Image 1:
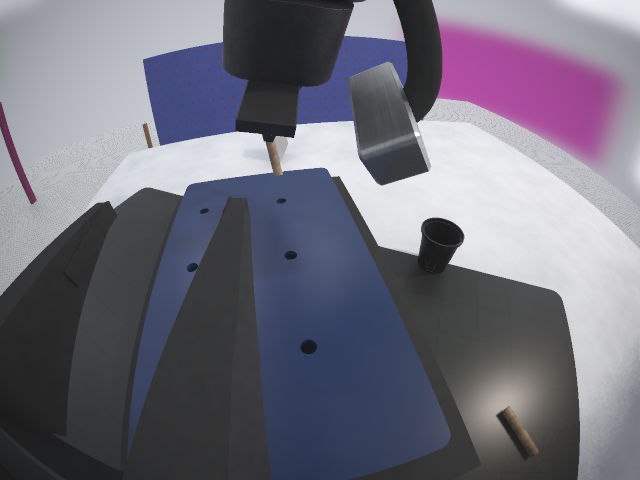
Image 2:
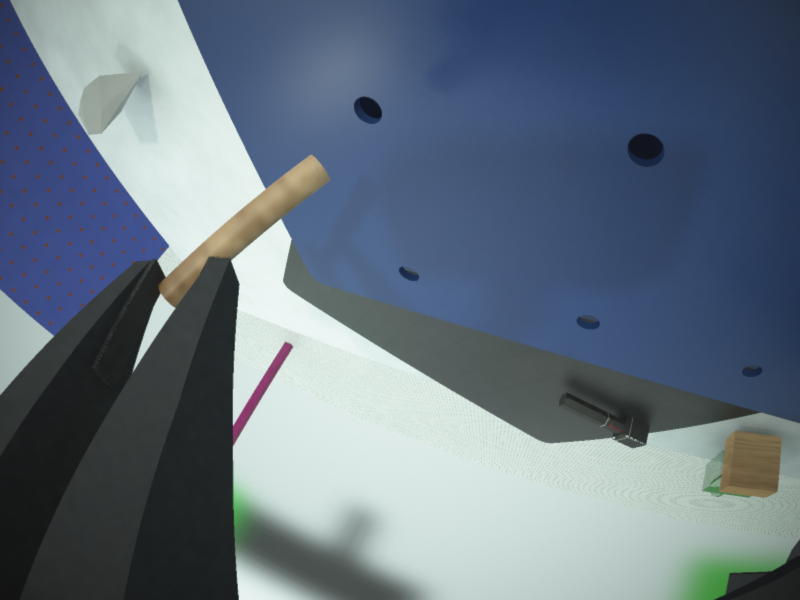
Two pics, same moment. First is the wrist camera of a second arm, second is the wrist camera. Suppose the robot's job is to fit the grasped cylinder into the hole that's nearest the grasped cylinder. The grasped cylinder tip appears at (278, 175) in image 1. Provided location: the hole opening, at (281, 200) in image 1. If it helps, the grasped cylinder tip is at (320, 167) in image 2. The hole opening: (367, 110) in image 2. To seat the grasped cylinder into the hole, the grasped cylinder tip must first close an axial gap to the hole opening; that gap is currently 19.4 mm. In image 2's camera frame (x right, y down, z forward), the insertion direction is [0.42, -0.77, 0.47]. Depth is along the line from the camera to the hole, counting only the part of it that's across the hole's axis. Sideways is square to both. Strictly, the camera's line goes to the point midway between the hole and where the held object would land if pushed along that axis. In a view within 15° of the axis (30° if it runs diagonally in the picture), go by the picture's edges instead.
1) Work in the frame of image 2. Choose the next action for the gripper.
Swing the grasped cylinder's back end 10° right and 28° to the near side, pivoting on its tip. Shift the grasped cylinder 1.2 mm left and 1.1 mm to the far side. Then slide it straight in.
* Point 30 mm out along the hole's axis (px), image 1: (277, 158)
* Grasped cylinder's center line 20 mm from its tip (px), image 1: (270, 144)
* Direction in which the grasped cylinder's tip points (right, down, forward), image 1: [0.24, 0.95, 0.20]
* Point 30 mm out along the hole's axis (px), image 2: (275, 206)
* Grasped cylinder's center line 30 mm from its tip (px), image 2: (182, 283)
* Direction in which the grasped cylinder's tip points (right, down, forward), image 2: [0.76, -0.64, 0.11]
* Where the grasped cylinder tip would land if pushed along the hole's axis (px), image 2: (374, 111)
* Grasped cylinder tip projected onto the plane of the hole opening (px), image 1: (281, 202)

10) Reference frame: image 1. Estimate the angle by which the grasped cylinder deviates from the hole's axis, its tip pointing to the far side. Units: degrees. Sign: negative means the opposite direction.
-28

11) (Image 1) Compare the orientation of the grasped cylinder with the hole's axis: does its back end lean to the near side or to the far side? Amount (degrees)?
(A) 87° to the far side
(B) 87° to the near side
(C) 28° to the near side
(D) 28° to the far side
D
